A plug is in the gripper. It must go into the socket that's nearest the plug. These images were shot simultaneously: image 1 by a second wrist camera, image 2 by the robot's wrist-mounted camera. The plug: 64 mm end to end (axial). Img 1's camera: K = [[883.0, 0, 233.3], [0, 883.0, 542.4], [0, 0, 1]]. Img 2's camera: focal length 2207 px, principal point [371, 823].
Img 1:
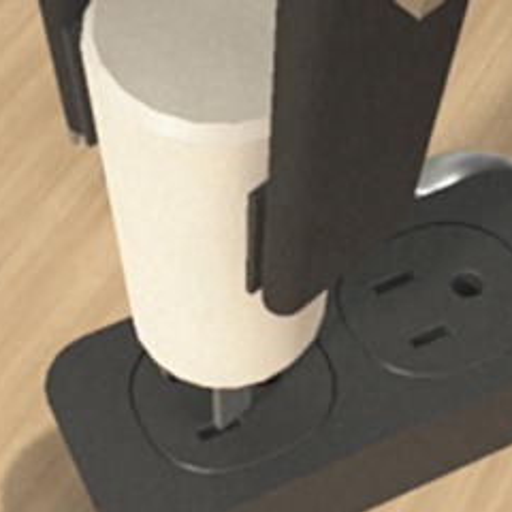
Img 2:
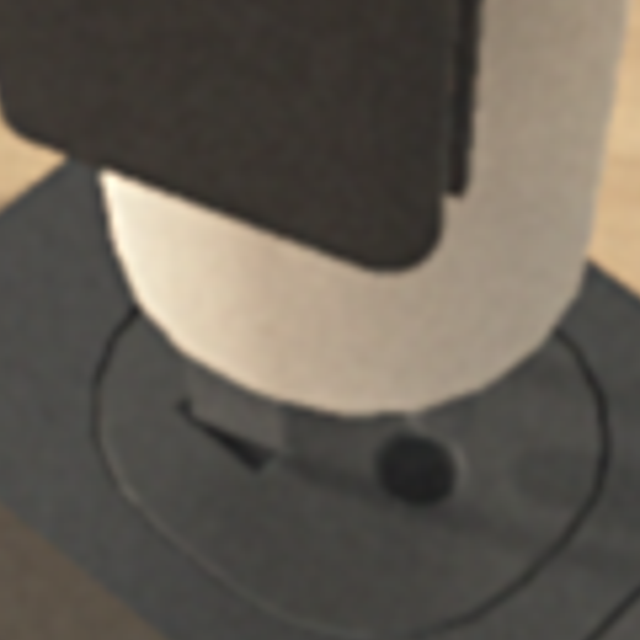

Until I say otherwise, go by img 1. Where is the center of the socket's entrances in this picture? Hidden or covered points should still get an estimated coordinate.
[231, 385]
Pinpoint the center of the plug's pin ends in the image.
[229, 370]
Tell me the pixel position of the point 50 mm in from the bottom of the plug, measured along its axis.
[226, 135]
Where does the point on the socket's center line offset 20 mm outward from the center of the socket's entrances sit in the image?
[221, 305]
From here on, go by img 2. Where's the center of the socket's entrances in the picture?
[352, 415]
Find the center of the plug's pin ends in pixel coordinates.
[356, 376]
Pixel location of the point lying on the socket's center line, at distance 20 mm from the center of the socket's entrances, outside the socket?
[371, 213]
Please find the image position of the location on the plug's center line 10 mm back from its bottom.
[355, 292]
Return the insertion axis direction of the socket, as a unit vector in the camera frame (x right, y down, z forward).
[-0.06, 0.42, 0.91]
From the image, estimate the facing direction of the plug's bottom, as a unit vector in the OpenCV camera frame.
[0.00, 0.32, 0.95]
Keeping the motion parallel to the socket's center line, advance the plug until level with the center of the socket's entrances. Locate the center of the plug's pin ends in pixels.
[352, 413]
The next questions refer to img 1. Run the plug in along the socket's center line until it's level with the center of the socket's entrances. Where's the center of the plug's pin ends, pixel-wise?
[230, 384]
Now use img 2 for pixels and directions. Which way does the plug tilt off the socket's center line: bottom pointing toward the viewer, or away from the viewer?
away
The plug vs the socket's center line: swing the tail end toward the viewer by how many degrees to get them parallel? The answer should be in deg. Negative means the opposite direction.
-6
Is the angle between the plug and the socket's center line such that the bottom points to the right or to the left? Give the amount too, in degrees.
right, 3°
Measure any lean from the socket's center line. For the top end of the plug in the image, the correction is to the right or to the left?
right
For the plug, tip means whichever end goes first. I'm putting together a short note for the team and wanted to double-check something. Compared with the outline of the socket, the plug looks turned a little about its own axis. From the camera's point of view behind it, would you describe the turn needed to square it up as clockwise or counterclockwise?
Clockwise
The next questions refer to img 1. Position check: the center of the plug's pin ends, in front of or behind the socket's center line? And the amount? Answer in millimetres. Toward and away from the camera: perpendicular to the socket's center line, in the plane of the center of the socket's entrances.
0 mm
